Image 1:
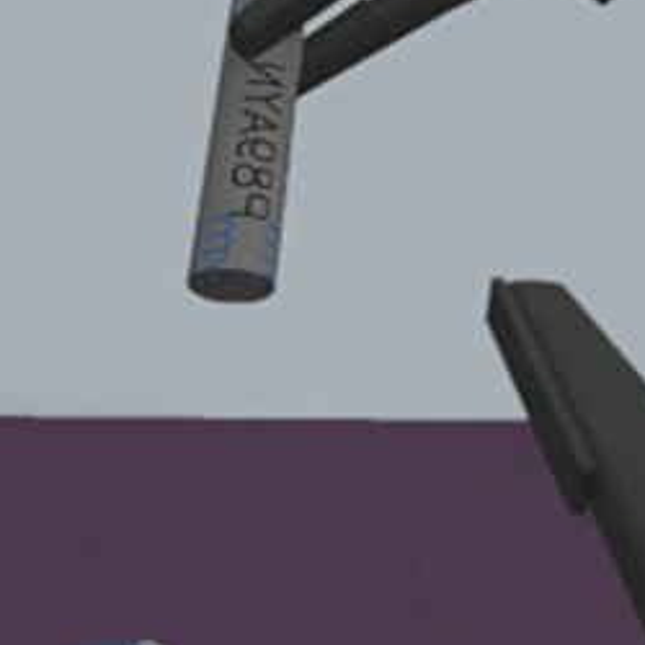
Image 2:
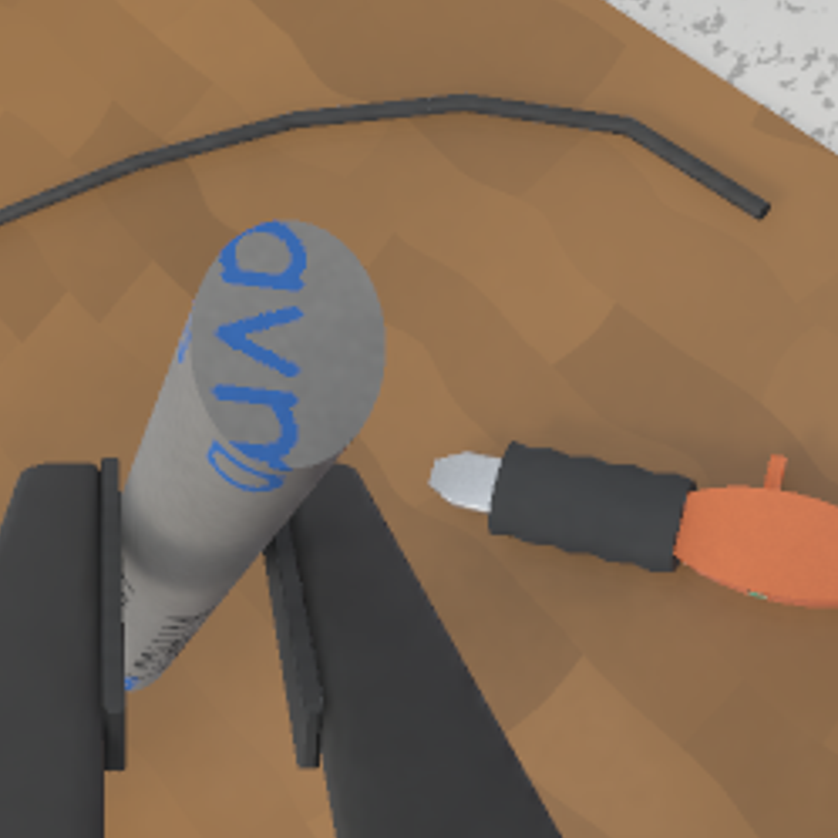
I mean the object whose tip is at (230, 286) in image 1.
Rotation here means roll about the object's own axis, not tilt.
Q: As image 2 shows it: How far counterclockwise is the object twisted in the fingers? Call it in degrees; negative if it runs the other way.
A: -5
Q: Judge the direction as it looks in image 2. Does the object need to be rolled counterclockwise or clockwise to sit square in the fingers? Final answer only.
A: Counterclockwise
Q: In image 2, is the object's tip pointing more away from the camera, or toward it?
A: Away
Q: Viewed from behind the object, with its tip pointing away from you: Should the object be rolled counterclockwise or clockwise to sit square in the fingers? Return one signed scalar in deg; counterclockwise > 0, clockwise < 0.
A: 5
